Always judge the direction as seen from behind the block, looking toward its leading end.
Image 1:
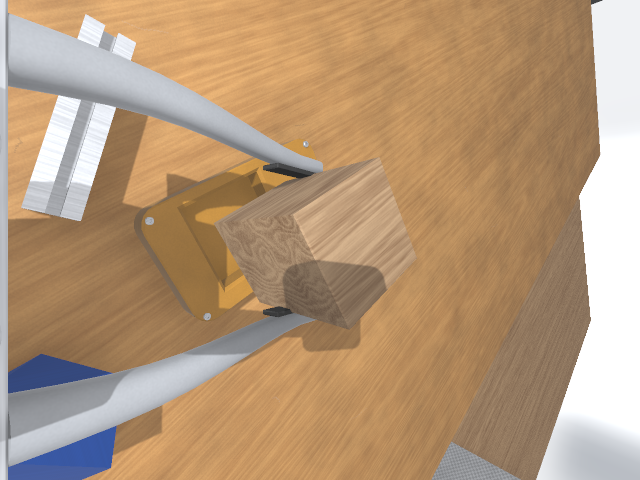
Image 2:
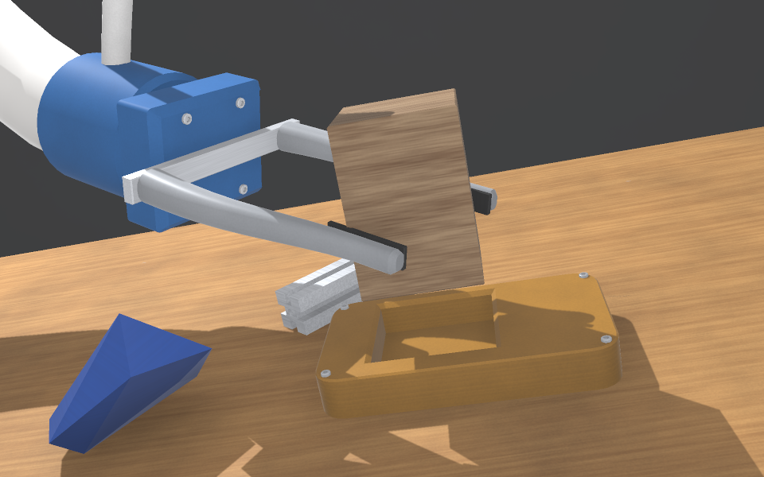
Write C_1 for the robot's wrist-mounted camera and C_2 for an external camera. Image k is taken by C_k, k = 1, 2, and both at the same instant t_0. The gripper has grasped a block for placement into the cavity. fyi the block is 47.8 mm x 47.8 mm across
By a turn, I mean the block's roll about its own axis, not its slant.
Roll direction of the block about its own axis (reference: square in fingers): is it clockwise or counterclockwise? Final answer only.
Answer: Counterclockwise

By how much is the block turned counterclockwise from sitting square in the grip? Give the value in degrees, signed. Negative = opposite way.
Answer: +31
